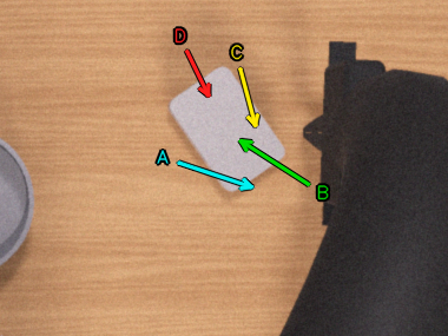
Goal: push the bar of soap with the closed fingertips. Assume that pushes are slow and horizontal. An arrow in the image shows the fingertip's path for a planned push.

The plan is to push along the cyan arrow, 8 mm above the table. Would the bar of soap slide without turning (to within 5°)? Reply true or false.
false

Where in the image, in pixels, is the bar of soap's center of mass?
(225, 128)

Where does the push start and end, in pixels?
From (178, 162) to (251, 187)
